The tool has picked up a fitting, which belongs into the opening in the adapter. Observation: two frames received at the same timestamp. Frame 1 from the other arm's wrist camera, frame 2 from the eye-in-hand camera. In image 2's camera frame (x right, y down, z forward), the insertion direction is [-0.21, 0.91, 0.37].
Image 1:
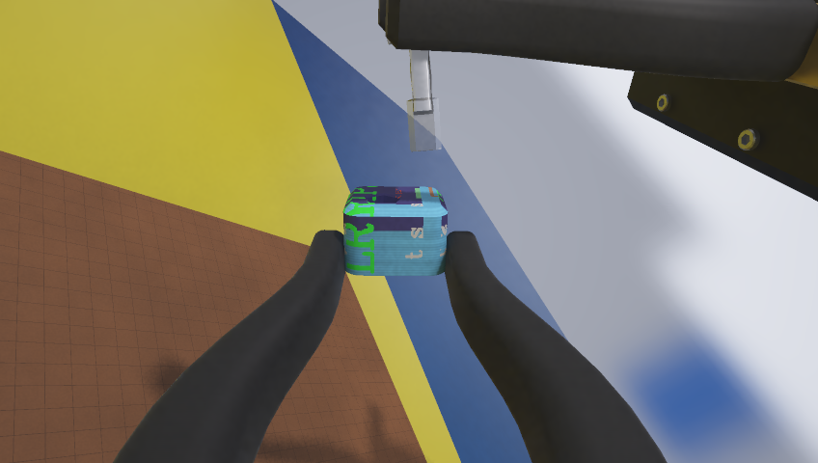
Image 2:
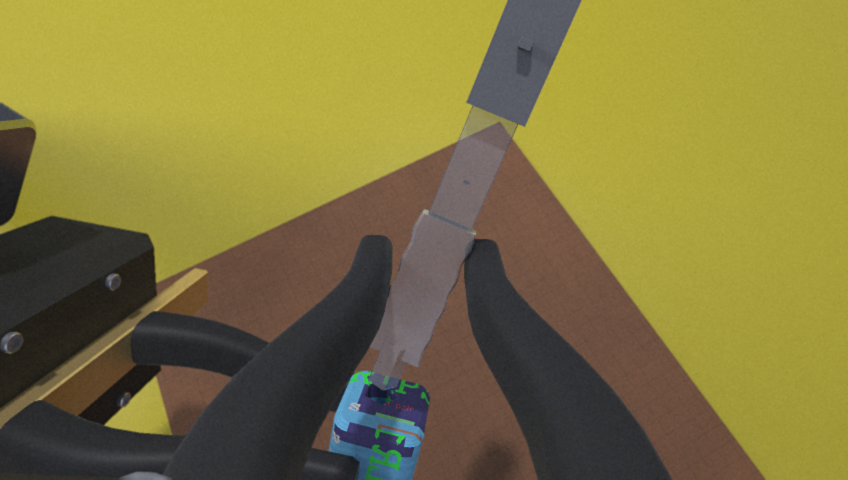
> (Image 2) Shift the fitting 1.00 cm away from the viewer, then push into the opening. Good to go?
Not yet. Swing the fitting's rear end 9° to the left and 5° toward the viewer, pivoting on its tip. Roll it 2° anticlockwise, as seen from its rear end. Then make that move, and push it straight in.

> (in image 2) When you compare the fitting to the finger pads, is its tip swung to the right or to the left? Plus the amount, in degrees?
20° left
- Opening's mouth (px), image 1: (383, 198)
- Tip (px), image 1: (426, 150)
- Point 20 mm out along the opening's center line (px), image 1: (382, 112)
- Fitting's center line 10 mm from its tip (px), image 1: (422, 106)
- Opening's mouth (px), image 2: (380, 392)
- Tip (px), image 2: (381, 380)
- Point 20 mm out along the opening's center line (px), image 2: (394, 330)
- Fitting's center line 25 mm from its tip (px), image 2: (419, 293)
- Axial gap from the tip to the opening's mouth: 1.15 cm
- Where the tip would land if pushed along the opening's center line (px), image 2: (373, 417)
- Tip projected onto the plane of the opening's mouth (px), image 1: (424, 198)
